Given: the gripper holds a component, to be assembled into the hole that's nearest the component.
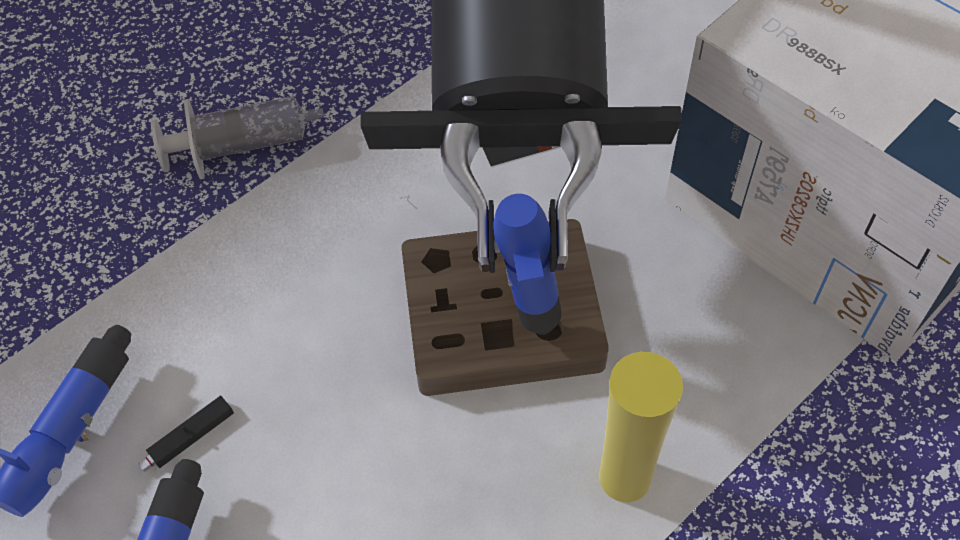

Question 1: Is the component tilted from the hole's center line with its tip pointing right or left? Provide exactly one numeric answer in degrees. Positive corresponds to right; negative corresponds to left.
8
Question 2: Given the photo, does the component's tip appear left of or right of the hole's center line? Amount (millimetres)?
2.2 mm left
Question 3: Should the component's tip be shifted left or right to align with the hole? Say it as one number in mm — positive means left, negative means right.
-2.2
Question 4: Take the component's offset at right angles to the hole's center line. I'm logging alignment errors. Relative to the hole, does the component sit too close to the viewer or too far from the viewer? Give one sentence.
It sits too close to the viewer.
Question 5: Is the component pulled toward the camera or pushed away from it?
pulled
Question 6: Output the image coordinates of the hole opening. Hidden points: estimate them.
(548, 328)
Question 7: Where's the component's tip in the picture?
(543, 326)
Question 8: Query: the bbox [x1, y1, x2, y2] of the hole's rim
[534, 315, 563, 340]
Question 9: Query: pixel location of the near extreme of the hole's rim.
(548, 340)
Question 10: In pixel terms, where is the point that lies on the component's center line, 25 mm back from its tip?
(535, 293)
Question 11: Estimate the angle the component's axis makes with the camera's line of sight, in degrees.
30
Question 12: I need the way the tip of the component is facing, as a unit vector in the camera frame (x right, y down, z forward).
[0.16, 0.53, 0.83]
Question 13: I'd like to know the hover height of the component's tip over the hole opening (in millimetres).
2.9
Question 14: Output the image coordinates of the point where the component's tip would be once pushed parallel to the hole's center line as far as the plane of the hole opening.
(542, 330)
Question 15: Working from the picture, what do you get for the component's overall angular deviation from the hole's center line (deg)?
8
